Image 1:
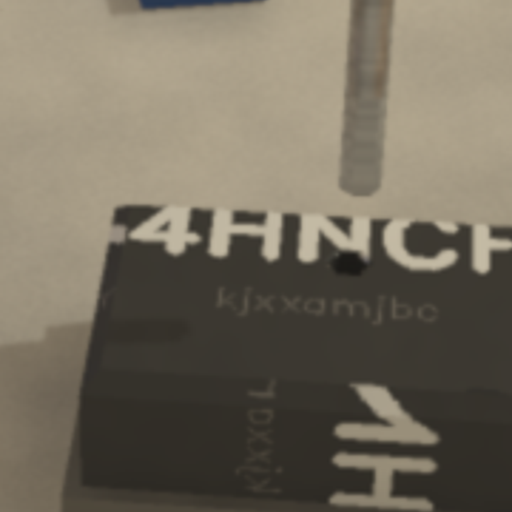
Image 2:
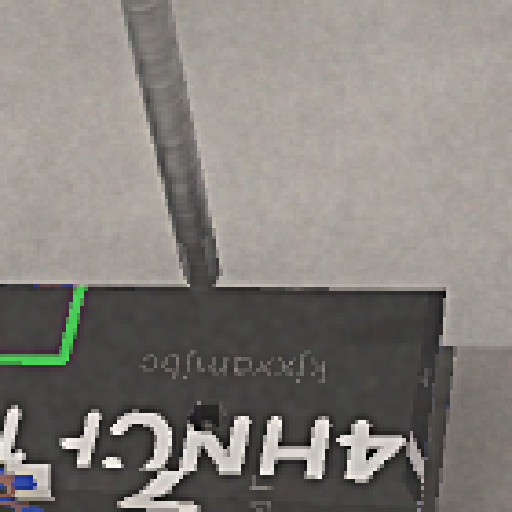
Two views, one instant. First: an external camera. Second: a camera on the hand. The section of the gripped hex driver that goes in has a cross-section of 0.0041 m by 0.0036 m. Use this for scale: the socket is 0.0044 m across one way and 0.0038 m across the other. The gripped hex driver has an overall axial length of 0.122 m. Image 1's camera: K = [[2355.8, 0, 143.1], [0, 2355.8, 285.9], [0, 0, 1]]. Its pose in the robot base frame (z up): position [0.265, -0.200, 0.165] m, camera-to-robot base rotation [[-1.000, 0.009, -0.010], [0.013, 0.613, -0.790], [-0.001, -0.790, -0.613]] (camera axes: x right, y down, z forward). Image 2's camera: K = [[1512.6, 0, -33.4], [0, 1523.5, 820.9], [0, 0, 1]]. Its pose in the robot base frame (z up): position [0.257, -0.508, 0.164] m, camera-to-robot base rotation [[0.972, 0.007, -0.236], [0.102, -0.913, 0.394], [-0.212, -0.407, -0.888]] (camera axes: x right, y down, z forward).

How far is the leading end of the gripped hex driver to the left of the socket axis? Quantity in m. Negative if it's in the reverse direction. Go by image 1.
-0.0006
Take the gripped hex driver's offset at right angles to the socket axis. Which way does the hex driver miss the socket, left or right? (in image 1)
right
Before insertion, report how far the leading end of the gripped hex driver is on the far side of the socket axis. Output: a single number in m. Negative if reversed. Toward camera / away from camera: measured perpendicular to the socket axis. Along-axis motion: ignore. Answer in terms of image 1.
-0.0075
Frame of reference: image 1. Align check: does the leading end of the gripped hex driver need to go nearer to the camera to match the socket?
no
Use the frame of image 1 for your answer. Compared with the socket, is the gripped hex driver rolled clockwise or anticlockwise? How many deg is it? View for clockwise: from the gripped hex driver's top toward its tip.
Hard to tell from this view: probably between 4° clockwise and 24° anticlockwise. A closer look or another angle would help.
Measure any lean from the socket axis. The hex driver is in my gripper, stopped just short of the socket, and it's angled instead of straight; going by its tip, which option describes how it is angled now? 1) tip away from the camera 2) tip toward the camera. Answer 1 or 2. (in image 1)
2
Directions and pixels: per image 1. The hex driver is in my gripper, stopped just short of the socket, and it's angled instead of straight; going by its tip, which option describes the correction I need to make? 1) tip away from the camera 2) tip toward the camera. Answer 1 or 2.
1
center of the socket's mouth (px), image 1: (348, 262)
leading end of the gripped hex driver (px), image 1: (359, 189)
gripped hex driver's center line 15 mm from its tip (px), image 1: (369, 41)
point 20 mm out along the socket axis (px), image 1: (359, 98)
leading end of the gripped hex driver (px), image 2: (202, 277)
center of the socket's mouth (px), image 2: (206, 416)
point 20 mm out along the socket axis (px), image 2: (193, 294)
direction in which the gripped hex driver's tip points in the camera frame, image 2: [0.26, 0.19, 0.95]
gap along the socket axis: 0.0145 m
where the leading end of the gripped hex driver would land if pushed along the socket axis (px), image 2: (211, 365)
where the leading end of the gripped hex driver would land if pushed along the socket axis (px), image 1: (351, 308)
